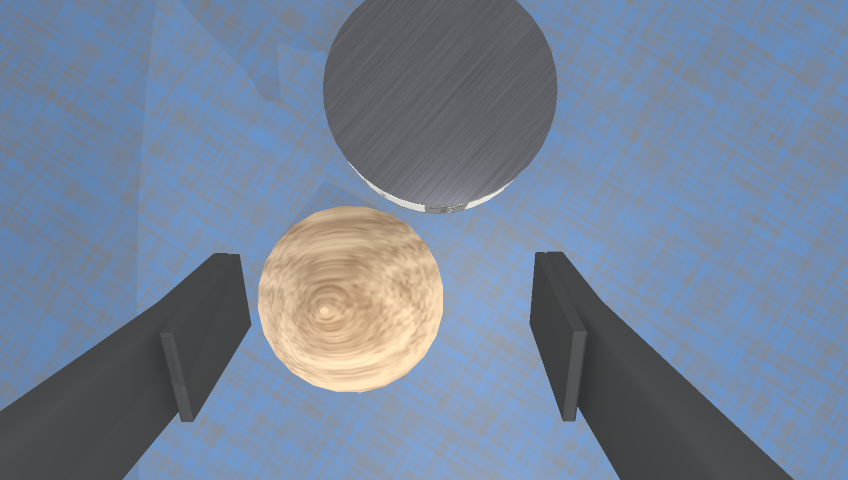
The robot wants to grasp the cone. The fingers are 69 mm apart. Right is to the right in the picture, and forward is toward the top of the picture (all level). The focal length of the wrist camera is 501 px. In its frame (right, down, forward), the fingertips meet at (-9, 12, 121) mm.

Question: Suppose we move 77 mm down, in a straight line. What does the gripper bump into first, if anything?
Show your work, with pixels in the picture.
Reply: Path of the gripper's tip: (388, 289) to (404, 278)
Height above the table: 93 mm to 16 mm
After 50 mm, a finger hits the cone at (301, 306).
Answer: The cone

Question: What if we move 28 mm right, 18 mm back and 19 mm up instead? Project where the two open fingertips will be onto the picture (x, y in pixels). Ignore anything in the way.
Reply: (348, 384) and (690, 384)

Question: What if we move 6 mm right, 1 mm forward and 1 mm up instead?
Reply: (270, 285) and (558, 284)

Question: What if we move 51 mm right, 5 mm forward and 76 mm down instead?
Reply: (445, 266) and (621, 265)
